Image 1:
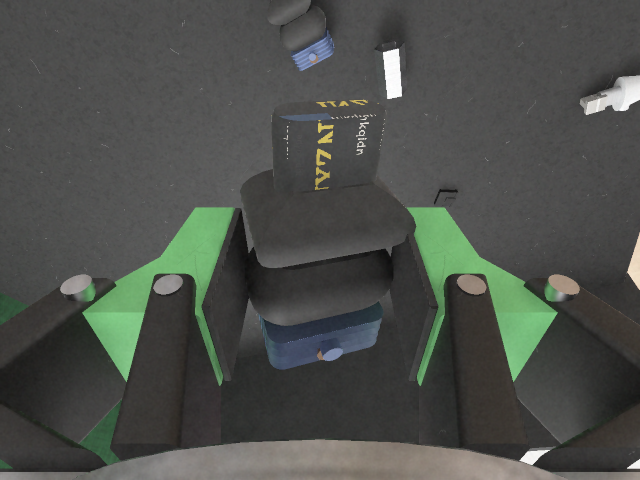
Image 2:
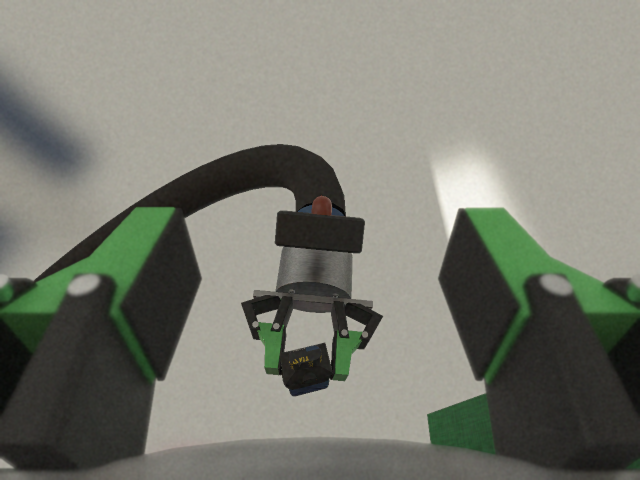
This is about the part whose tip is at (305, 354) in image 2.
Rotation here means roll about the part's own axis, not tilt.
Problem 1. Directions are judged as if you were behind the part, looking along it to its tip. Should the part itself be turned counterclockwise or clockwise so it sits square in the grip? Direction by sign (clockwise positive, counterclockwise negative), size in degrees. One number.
-18
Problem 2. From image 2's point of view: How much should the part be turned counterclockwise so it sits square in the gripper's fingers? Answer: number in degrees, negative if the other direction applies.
-18
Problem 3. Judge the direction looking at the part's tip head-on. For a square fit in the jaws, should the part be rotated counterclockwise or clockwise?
Clockwise
